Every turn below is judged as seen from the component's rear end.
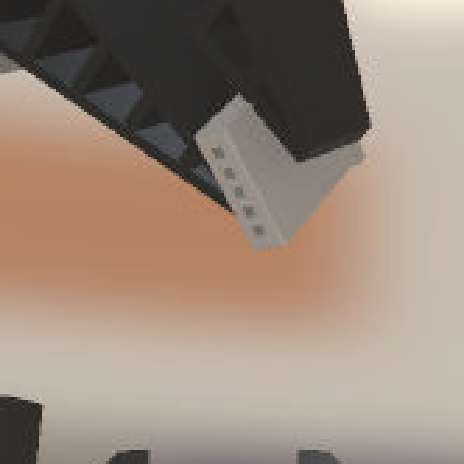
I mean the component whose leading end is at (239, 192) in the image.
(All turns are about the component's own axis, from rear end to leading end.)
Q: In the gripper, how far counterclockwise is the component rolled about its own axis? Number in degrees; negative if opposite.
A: 27
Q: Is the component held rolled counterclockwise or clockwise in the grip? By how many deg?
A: 27 deg counterclockwise
